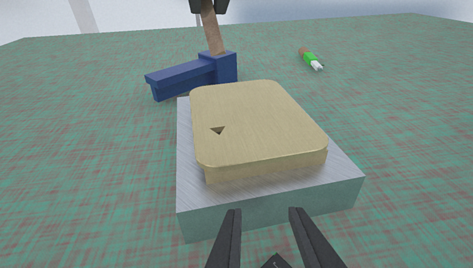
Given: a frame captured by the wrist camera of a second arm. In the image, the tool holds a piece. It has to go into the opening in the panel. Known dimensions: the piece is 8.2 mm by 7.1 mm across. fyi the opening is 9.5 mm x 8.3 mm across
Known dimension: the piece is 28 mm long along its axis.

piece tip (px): [220, 53]
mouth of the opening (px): [218, 129]
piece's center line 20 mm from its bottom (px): [209, 10]
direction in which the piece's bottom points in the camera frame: [0.25, 0.96, 0.15]
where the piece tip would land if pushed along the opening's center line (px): [225, 125]

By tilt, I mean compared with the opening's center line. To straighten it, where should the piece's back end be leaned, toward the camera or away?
It should be leaned toward the camera.

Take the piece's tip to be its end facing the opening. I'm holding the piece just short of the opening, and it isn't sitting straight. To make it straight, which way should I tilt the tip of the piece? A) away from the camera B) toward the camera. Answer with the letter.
A

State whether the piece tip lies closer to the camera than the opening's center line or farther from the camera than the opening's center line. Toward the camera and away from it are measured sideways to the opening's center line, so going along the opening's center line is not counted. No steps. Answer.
farther

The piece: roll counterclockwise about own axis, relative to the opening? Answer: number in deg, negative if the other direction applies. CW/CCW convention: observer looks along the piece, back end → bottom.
19

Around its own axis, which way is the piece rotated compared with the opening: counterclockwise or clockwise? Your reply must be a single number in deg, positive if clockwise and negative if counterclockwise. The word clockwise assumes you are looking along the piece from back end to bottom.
-19

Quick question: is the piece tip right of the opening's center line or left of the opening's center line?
right

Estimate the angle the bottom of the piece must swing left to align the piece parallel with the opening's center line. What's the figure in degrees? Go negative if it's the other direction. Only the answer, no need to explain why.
10
